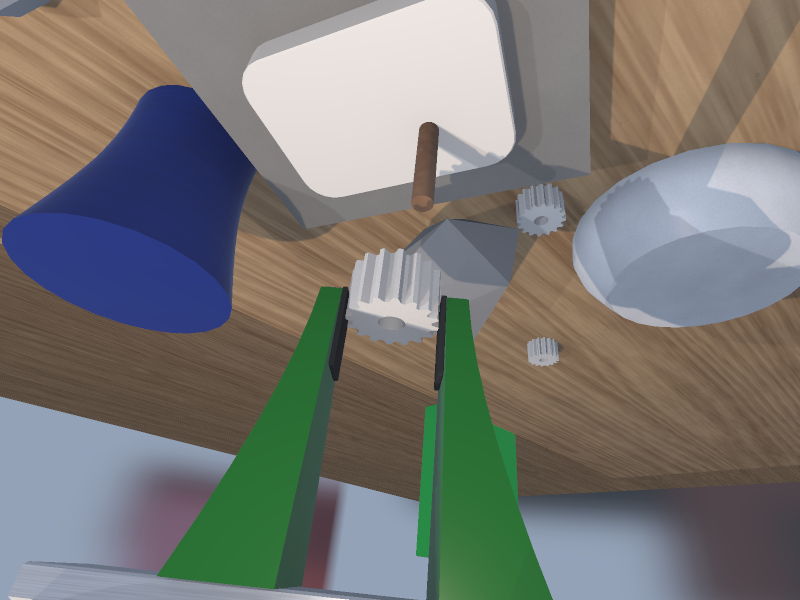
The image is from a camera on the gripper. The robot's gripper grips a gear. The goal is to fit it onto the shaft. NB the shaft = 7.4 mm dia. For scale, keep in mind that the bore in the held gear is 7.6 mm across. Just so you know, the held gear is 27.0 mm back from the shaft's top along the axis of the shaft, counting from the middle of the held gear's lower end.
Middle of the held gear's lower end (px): (397, 276)
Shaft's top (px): (422, 203)
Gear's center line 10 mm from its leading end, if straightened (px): (393, 304)
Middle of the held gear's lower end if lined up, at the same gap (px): (416, 271)
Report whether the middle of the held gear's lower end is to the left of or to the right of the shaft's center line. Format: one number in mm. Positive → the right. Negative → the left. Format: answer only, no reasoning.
-5.4
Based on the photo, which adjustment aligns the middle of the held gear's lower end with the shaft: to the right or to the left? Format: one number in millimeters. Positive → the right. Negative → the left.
5.4
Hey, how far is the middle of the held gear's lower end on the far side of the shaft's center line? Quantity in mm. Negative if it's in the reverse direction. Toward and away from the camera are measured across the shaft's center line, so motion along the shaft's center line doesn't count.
3.7
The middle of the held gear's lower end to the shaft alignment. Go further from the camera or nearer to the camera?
Nearer
